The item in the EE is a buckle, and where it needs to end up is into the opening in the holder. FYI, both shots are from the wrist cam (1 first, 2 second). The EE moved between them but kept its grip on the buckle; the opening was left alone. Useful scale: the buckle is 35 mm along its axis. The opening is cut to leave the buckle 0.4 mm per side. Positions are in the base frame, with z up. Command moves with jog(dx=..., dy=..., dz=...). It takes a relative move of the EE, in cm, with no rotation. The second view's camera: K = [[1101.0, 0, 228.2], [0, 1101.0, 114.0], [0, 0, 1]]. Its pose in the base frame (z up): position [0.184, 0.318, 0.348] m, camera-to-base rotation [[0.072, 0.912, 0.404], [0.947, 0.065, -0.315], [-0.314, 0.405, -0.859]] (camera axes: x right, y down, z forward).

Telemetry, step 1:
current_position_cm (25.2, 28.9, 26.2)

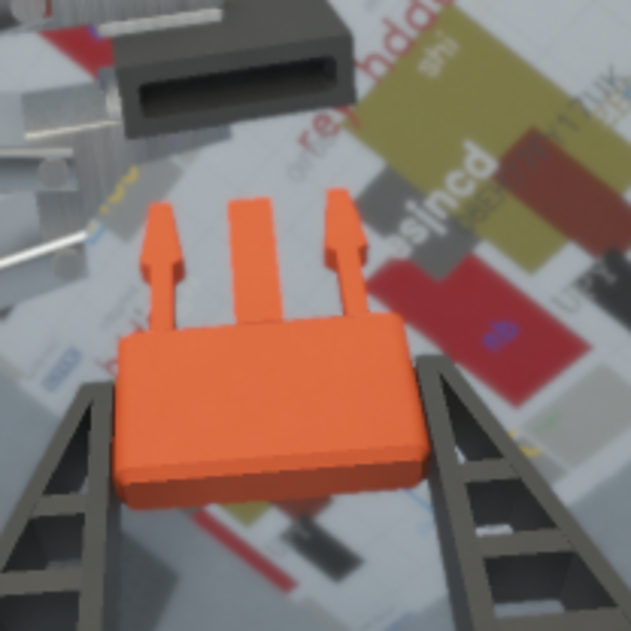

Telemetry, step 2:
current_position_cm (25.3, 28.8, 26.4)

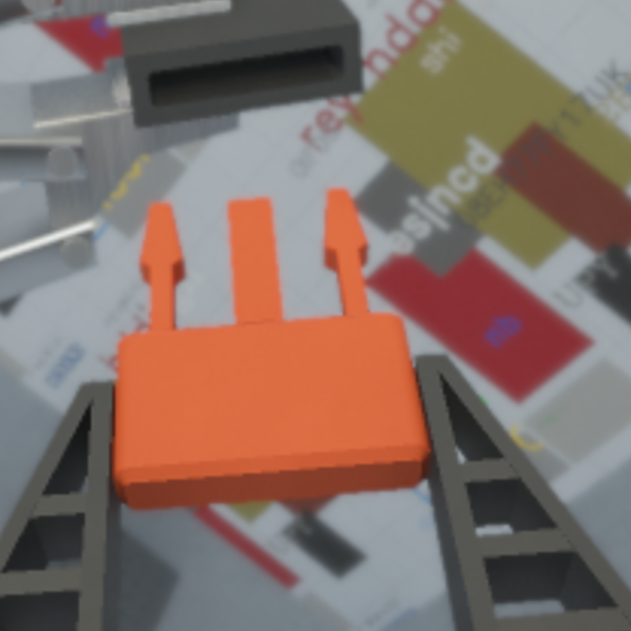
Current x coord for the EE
25.3 cm
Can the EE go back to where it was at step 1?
jog(dx=-0.1, dy=0.1, dz=-0.2)
